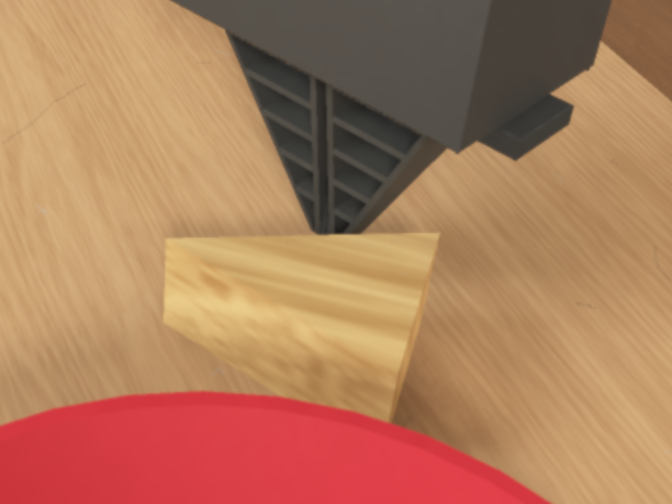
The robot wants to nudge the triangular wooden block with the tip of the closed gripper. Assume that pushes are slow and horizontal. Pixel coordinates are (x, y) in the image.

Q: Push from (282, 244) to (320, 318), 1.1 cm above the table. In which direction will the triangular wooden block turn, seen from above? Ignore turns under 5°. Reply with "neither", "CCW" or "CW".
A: neither

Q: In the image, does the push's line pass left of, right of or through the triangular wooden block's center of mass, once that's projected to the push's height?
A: Through it

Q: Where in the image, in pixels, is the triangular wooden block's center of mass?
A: (326, 321)

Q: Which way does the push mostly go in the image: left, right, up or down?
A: down
